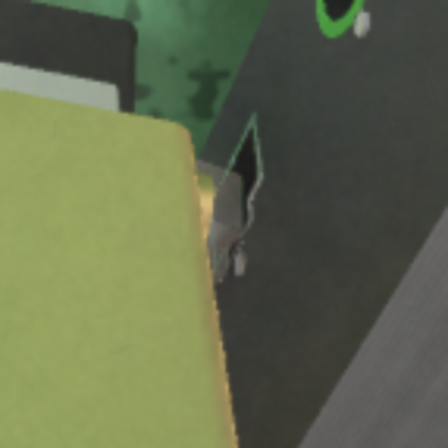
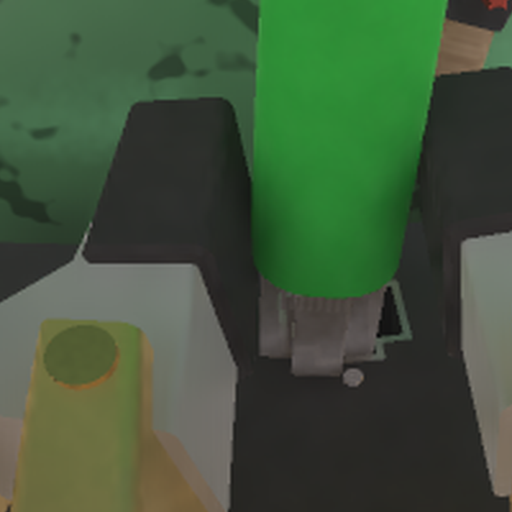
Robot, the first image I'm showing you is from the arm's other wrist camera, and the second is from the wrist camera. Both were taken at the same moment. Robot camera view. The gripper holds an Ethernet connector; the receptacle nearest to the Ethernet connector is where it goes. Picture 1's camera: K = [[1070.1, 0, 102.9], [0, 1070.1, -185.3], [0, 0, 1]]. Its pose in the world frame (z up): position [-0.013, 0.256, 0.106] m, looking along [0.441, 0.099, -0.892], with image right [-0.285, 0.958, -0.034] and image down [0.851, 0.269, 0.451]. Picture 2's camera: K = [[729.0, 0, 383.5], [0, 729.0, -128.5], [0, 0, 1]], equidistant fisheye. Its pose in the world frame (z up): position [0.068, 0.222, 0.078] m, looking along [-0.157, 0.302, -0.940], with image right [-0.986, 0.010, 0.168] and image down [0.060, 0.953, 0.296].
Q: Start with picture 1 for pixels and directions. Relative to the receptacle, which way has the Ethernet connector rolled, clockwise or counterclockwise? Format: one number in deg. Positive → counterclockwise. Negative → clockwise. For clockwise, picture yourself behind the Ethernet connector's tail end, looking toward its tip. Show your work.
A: Across its tip, its midline runs from [216, 201] to [218, 276]
Matched to the receptacle, that would run from [214, 203] to [220, 274]
So it's rolled about 5° clockwise
So: -5
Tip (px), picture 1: [217, 237]
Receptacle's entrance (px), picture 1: [234, 192]
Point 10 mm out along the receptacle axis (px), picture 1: [140, 169]
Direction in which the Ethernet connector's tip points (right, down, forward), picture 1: [0.91, 0.38, 0.15]
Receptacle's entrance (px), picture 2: [342, 316]
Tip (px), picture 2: [314, 336]
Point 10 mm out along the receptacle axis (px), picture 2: [338, 259]
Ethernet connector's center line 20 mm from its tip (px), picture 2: [328, 207]
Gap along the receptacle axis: 0.9 mm
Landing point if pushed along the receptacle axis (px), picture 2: [315, 340]
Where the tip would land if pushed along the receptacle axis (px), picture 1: [225, 239]
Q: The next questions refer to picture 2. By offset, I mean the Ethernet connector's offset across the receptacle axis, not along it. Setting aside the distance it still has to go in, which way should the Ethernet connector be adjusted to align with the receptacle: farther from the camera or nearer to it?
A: Farther
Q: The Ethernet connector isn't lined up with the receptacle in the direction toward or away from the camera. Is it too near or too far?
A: Too near
